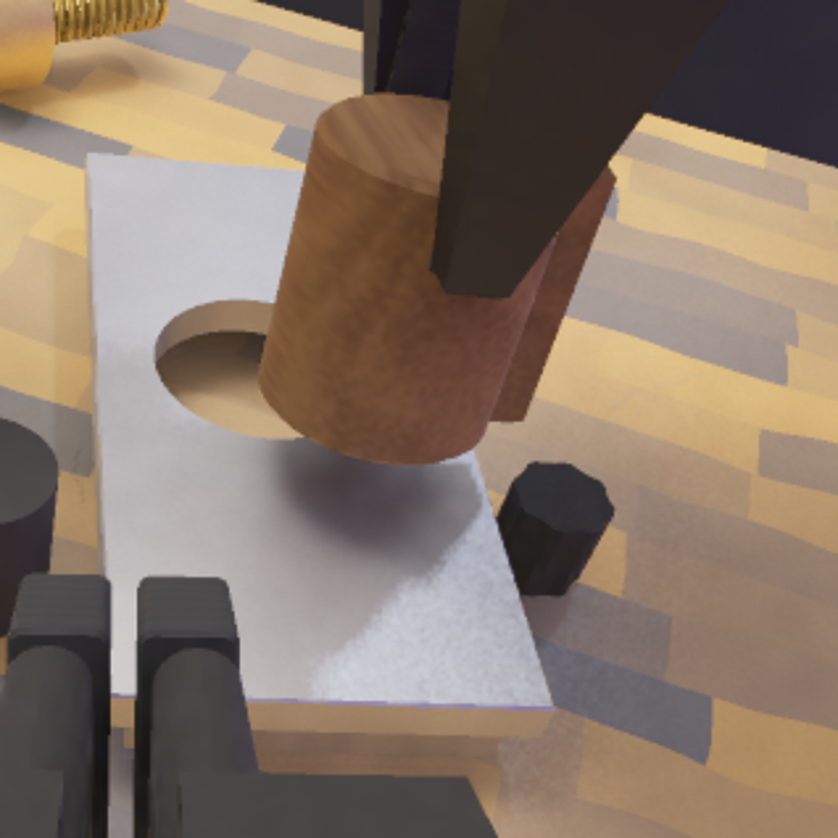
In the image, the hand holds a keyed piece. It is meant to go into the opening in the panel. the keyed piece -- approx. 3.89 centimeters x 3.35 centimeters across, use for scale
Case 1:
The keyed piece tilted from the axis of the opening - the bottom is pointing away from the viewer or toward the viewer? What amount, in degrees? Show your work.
If it were straight, the keyed piece would be seen about 52° from end-on
It's seen about 61° from end-on
Its upper end leans 61 - 52 = 9° away from the viewer, so its bottom points toward the viewer
Answer: toward, 9 degrees

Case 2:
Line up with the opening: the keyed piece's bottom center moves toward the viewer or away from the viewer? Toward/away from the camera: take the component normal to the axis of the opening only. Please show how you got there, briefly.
Bottom at x=370, y=403, opening at x=259, y=365
Gap along the axis ≈ 10.5 mm
Pushed straight in, it lands at x=352, y=456
Its miss has a component of 63.8 px toward the viewer
Scale that way ≈ 4.15 px/mm
Offset = 63.8 / 4.15 = 15.4 mm
Answer: away

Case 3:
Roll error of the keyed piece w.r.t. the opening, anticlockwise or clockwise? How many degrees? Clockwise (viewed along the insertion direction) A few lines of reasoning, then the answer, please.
Across its bottom, its midline runs from x=248, y=397 to x=486, y=410
Matched to the opening, that would run from x=247, y=392 to x=489, y=414
So it's rolled about 4° anticlockwise
Answer: anticlockwise, 4 degrees
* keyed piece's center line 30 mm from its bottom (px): x=428, y=207
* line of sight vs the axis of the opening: 52 degrees
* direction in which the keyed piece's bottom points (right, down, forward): [-0.15, 0.76, 0.63]
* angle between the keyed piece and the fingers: 0 degrees
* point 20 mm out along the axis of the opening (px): x=284, y=260
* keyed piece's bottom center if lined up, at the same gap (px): x=272, y=312
